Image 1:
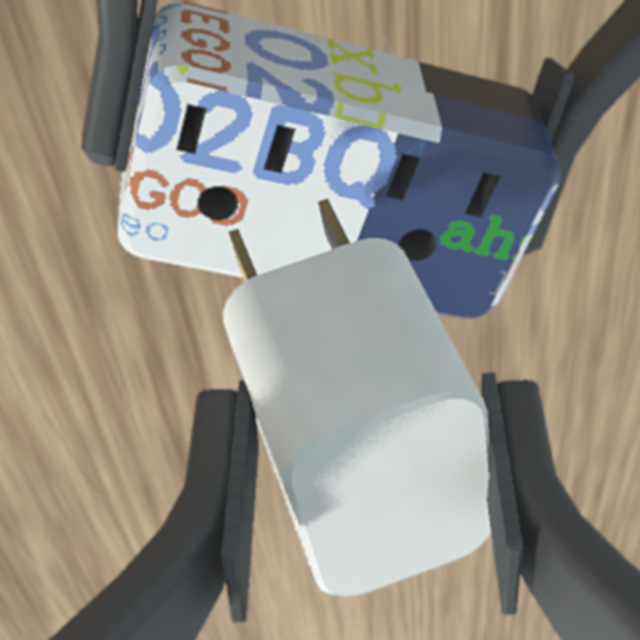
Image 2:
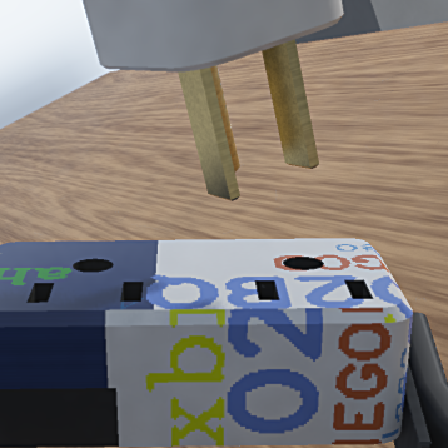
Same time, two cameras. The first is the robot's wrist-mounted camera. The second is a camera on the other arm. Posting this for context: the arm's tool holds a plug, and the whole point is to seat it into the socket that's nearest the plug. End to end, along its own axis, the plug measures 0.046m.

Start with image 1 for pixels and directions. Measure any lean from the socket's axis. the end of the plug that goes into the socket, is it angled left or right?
left
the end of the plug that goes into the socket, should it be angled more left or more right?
right
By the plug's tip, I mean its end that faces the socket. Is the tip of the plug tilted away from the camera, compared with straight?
No
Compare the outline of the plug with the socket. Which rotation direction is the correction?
Clockwise
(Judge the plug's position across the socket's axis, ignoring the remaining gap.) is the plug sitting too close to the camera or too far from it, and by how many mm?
too far from the camera, 5.6 mm
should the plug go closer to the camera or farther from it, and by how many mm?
closer to the camera, 5.6 mm
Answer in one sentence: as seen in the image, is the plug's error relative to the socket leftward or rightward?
Its error is rightward.
